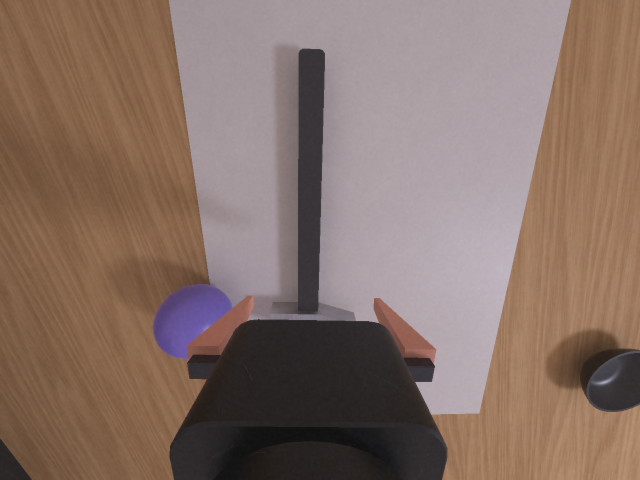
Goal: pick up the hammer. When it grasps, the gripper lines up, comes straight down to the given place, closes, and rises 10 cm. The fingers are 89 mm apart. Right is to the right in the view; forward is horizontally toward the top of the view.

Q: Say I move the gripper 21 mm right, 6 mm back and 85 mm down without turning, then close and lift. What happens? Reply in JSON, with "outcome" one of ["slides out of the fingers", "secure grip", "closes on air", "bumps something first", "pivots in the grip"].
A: {"outcome": "pivots in the grip"}

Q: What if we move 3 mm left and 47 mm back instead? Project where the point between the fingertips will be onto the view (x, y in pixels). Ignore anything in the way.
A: (310, 355)

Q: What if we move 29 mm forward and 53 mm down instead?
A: (314, 244)
